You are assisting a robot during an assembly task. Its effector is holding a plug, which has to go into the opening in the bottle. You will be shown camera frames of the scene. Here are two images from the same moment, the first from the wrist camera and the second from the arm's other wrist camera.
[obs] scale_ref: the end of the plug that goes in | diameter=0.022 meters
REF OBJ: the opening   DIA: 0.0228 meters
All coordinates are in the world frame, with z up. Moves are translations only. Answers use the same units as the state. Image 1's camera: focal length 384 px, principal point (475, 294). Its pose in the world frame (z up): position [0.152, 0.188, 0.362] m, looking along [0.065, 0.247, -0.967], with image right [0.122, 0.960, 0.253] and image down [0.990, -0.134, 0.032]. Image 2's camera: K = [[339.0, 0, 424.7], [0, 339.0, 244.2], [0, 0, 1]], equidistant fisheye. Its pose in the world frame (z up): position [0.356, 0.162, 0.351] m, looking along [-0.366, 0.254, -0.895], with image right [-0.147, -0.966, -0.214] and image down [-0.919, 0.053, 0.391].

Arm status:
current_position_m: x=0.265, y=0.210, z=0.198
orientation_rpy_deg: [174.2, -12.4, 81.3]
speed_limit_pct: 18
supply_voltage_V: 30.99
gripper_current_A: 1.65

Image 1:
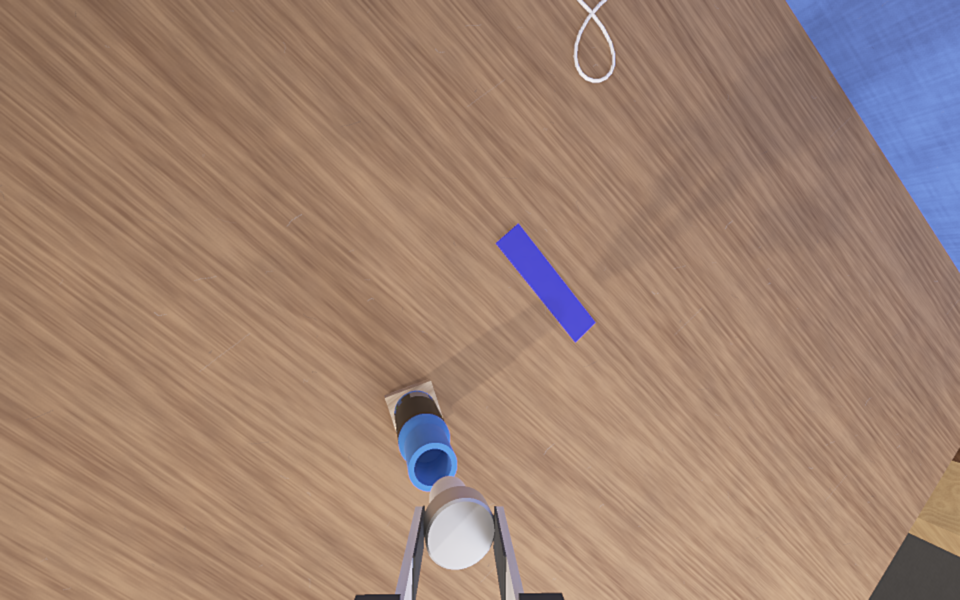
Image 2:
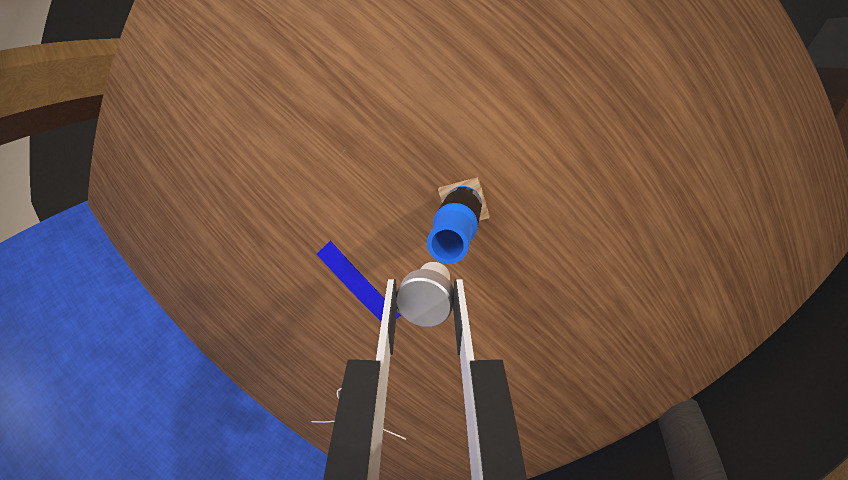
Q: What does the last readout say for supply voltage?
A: 30.99 V

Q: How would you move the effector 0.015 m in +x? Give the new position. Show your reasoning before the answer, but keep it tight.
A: Now at x=0.265, y=0.210, z=0.198
Move by x=0.015, y=0.000, z=0.000
x: 0.265 + 0.015 = 0.280
y: 0.210 + 0.000 = 0.210
z: 0.198 + 0.000 = 0.198
Final answer: x=0.280, y=0.210, z=0.198
